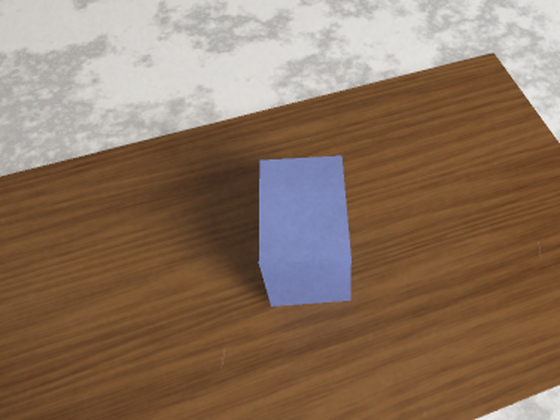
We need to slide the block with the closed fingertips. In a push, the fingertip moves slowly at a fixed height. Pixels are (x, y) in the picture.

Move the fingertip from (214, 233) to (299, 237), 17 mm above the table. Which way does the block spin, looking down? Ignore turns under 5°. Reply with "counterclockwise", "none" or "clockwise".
none
